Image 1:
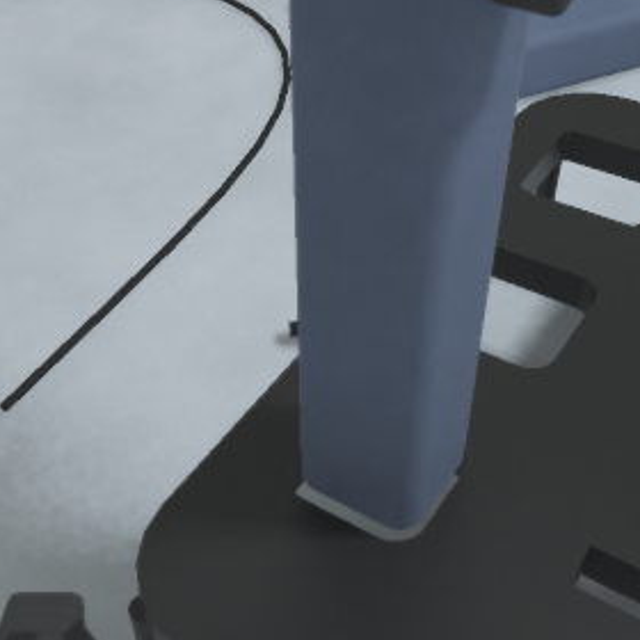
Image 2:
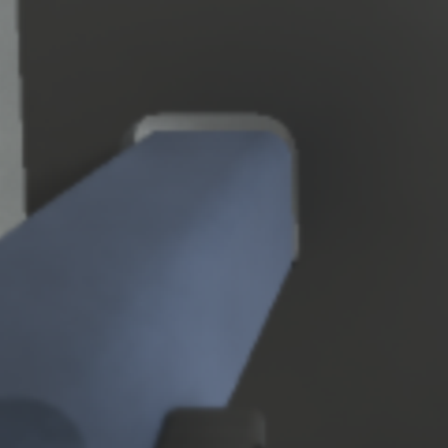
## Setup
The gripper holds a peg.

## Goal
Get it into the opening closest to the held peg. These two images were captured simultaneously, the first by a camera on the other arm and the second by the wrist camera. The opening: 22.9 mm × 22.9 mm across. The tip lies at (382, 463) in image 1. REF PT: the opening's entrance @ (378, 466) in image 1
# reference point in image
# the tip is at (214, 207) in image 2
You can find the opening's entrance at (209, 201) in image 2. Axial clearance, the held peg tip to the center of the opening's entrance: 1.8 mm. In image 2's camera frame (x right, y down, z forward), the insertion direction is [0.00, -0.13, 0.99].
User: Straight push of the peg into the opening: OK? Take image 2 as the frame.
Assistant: Yes. It's lined up and straight, so guide it straight in.
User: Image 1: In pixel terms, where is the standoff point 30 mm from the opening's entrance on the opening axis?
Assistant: (386, 326)
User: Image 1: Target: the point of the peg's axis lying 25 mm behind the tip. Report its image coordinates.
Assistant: (390, 347)
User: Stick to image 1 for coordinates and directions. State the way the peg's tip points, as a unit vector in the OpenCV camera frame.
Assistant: [0.05, 0.69, 0.72]
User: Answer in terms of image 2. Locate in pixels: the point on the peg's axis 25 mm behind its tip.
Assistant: (176, 253)
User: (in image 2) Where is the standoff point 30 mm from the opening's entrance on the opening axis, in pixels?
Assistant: (161, 256)
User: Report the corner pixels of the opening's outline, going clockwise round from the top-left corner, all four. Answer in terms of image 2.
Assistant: (118, 114), (296, 114), (298, 287), (124, 287)
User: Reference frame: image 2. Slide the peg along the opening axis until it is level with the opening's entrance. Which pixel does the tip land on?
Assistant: (216, 204)
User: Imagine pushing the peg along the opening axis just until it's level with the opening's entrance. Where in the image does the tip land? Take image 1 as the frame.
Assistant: (382, 470)
